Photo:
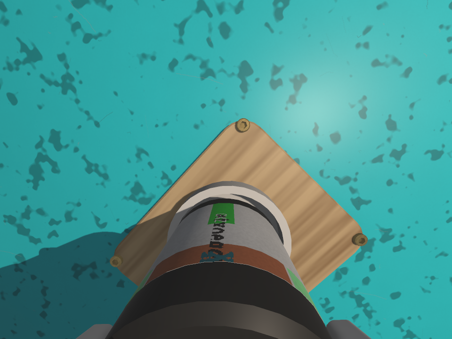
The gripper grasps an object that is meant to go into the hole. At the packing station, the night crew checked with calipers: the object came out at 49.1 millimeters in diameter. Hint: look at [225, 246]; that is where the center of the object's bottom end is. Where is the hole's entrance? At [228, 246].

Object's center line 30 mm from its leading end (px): [223, 303]
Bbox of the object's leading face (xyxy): [178, 201, 272, 288]
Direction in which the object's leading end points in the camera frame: [0.03, -0.14, 0.99]
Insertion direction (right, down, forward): [0.02, -0.14, 0.99]
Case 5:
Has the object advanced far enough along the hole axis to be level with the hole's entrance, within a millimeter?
Yes
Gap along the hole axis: 0.03 cm
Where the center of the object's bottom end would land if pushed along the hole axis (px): [225, 246]
